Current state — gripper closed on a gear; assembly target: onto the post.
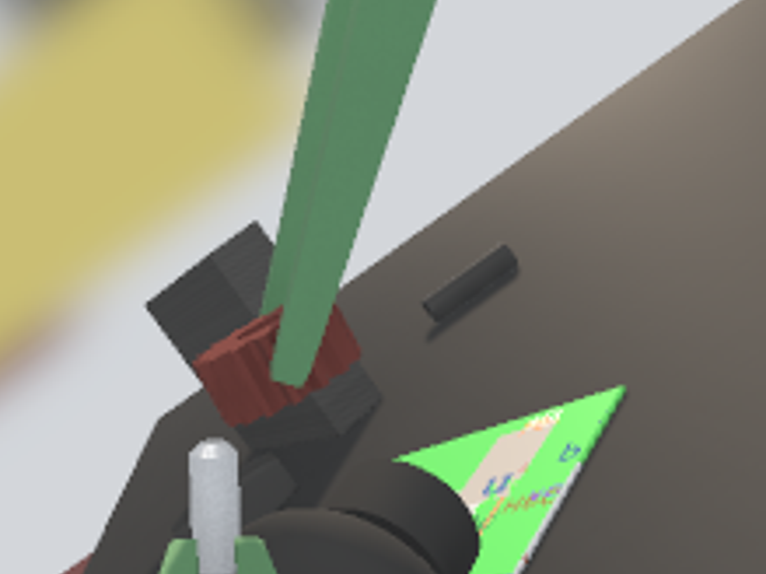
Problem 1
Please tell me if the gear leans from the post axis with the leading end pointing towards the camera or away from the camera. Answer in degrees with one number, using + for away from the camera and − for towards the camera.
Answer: 5
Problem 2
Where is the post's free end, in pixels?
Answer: (212, 441)
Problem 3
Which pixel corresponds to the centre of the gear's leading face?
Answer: (293, 386)
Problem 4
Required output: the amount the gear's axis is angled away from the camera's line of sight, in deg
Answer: 79°
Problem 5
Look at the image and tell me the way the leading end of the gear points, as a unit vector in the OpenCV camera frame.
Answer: [0.49, 0.87, 0.09]
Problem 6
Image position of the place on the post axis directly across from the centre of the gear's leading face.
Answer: (211, 395)
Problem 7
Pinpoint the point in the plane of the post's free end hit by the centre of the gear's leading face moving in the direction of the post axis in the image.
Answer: (294, 430)
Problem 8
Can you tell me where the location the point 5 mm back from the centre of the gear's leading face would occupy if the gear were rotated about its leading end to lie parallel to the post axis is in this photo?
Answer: (291, 349)
